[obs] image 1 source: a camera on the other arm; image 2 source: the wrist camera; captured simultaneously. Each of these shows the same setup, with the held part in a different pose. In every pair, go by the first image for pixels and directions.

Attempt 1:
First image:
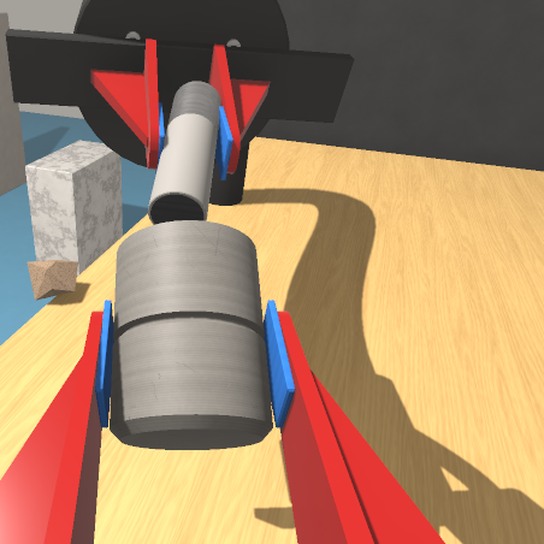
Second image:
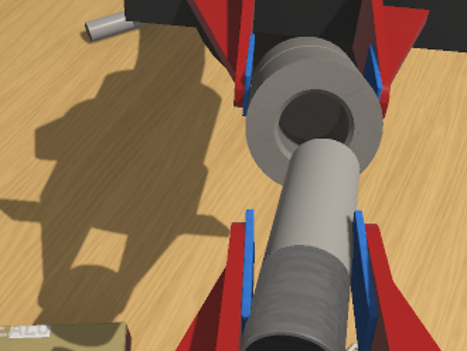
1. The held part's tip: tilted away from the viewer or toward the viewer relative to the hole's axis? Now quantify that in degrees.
Toward, 14°
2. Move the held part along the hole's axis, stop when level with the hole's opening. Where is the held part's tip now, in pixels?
[178, 266]

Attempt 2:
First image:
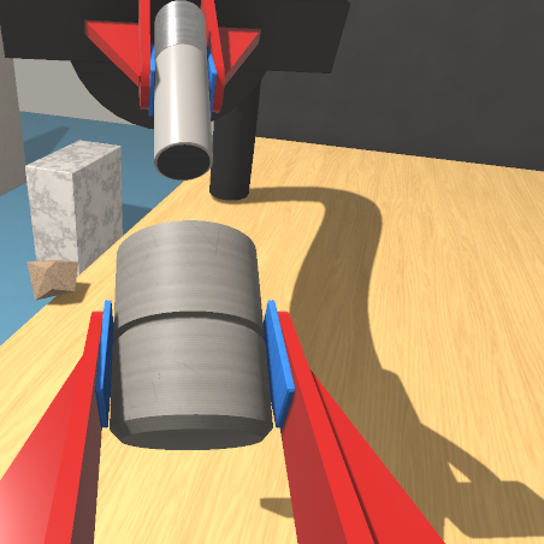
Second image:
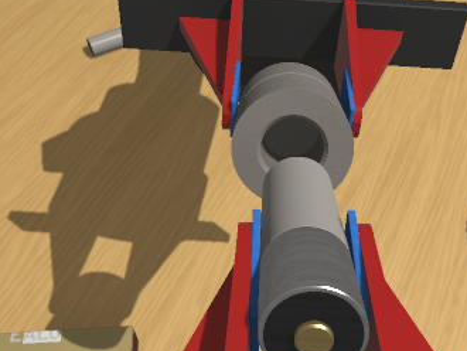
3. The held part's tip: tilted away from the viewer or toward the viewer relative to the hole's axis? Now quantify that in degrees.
0°
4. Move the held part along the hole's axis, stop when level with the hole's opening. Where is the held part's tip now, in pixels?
[186, 258]

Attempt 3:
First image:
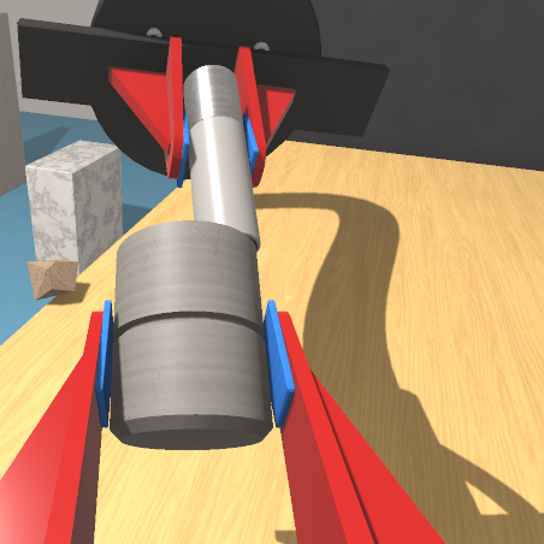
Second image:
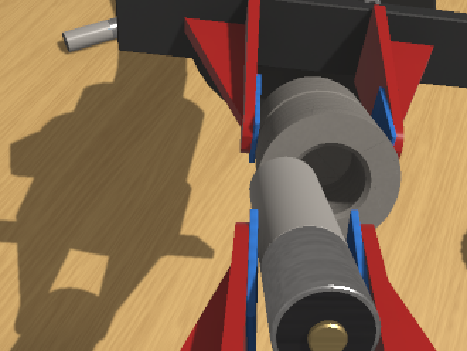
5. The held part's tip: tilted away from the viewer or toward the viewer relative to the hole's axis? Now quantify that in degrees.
Away, 1°
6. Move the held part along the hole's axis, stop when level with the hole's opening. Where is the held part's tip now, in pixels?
[229, 260]

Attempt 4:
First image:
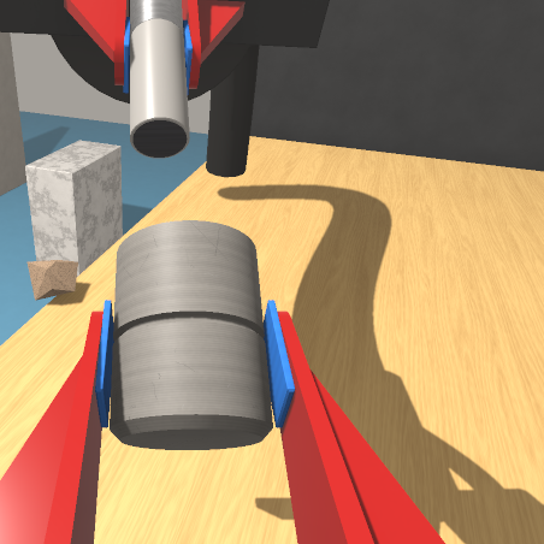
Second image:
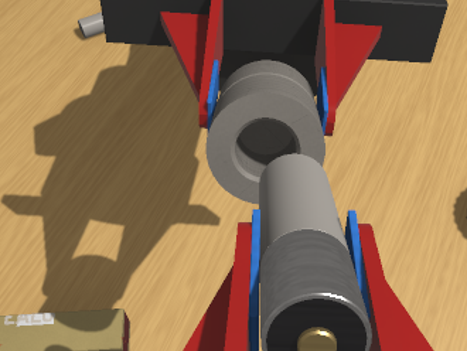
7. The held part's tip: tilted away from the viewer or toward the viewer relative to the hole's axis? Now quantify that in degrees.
Away, 1°
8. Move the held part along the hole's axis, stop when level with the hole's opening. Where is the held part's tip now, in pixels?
[159, 248]

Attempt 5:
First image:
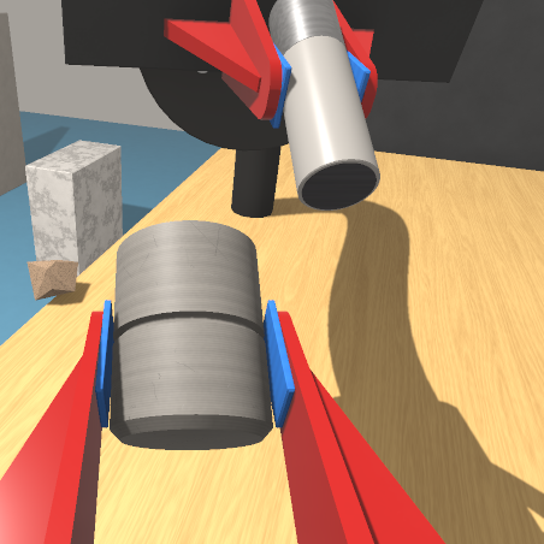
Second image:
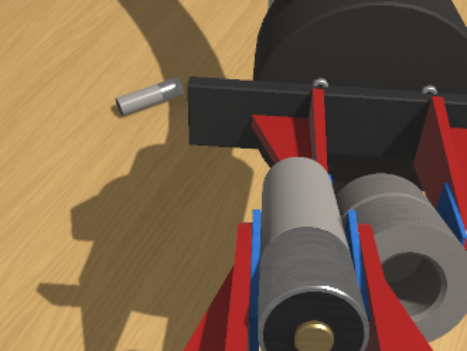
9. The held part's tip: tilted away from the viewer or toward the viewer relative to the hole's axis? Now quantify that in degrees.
Toward, 3°
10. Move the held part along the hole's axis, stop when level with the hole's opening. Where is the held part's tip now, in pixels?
[340, 198]

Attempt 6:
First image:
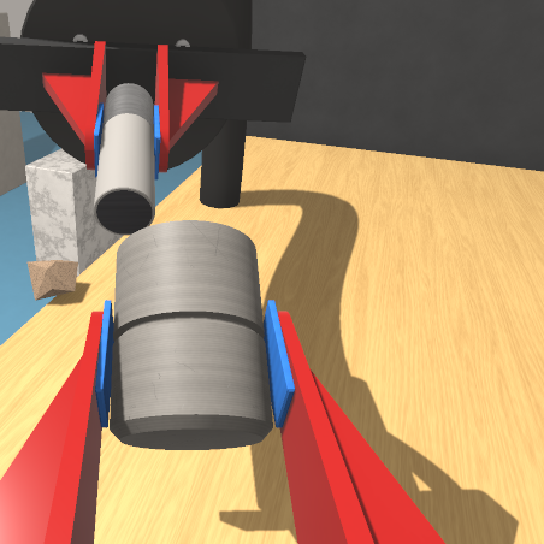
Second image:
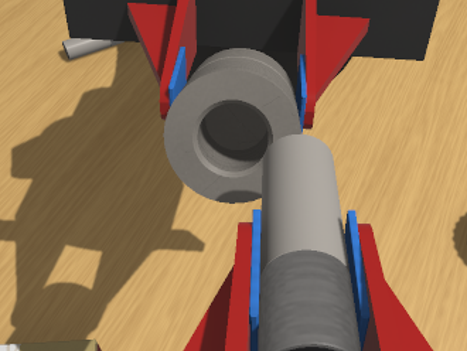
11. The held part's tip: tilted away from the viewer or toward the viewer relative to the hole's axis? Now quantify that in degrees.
Toward, 17°
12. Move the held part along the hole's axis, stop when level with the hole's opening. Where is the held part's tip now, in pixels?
[122, 259]
